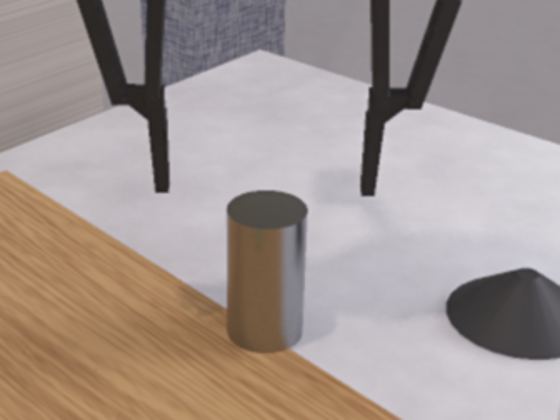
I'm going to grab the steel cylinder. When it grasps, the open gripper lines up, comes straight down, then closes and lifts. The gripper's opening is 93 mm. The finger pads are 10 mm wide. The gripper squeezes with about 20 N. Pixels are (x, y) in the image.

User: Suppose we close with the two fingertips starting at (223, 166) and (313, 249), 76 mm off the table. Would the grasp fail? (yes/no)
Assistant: yes
